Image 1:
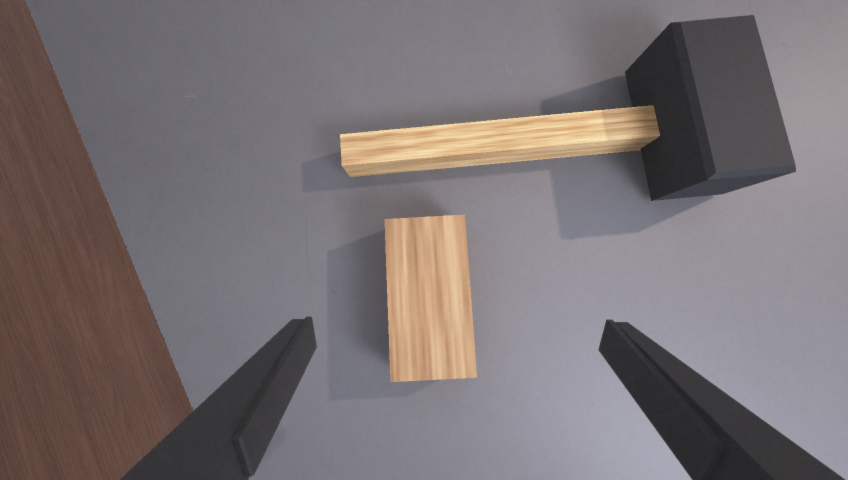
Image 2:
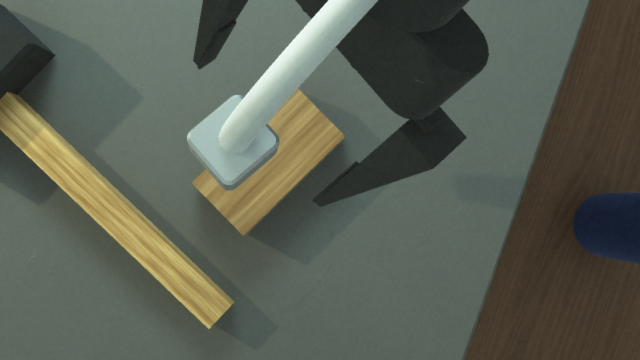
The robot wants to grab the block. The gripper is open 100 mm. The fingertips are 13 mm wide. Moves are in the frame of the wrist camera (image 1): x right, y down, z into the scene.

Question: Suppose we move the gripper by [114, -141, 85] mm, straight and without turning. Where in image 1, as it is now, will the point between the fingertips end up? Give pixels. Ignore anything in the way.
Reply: [624, 65]

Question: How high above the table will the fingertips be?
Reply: 38 mm

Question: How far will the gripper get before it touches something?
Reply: About 160 mm

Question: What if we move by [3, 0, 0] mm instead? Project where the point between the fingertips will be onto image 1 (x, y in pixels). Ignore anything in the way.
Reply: [465, 333]
